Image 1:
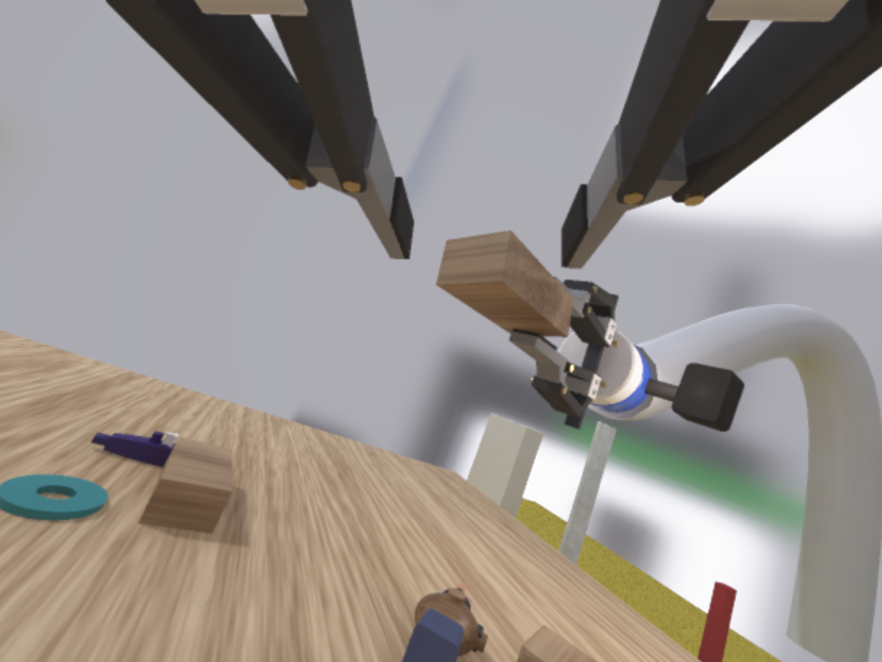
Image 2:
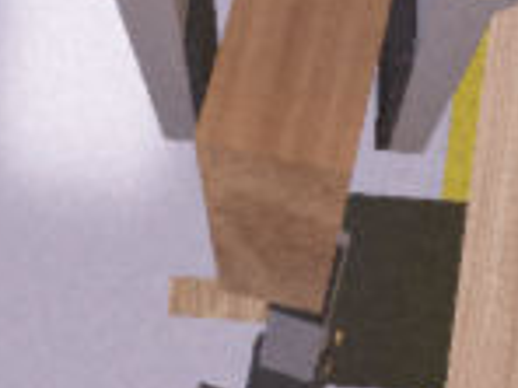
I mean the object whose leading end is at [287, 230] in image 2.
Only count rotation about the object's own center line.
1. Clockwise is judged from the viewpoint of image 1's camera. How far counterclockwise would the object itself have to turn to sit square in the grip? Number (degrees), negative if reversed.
-9
